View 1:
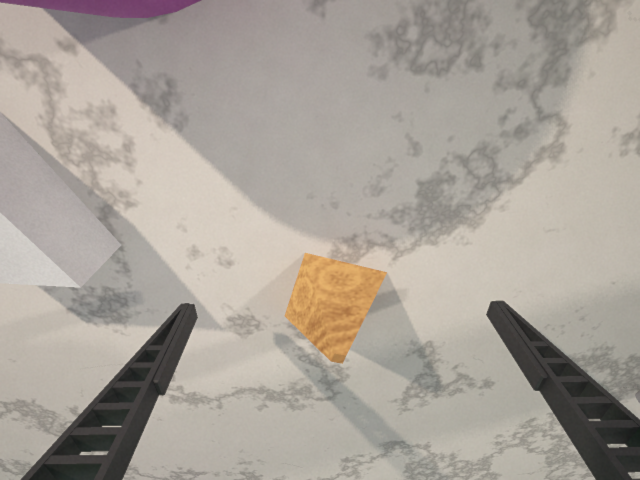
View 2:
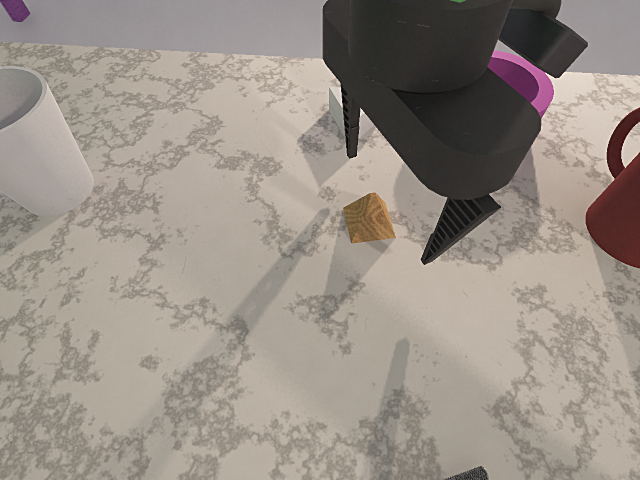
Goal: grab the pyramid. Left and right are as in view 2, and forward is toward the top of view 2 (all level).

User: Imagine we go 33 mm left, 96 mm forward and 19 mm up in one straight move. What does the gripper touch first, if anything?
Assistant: Nothing
